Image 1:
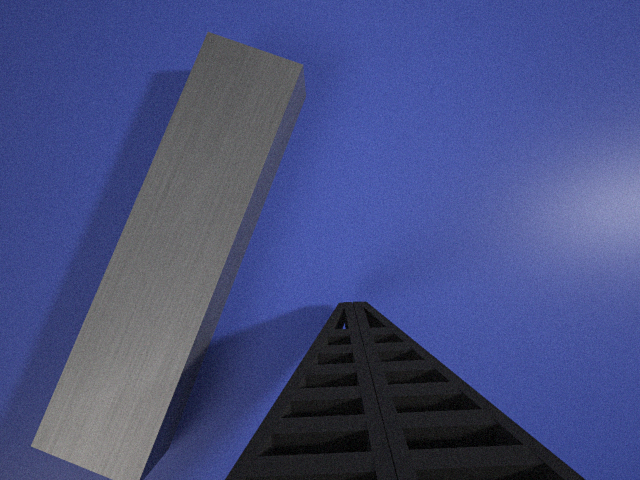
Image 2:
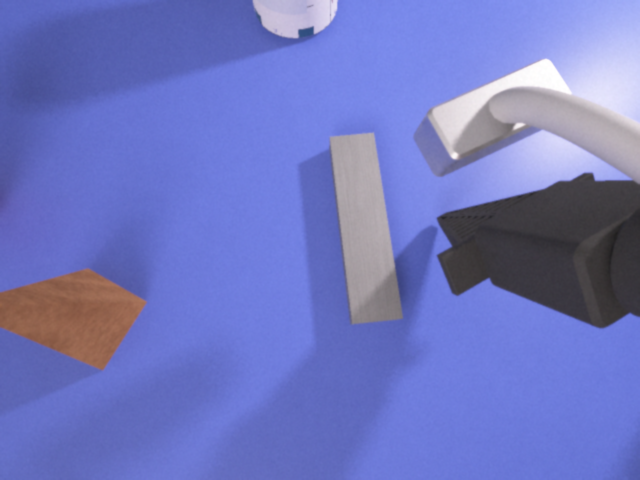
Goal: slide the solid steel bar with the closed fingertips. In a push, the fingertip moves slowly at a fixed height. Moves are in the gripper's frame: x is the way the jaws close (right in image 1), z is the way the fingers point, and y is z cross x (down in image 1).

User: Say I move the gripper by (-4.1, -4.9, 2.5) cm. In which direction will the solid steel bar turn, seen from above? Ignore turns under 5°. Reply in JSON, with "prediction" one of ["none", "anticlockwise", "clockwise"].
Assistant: {"prediction": "anticlockwise"}

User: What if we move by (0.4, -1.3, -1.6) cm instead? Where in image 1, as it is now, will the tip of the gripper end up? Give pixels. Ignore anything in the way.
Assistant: (374, 305)
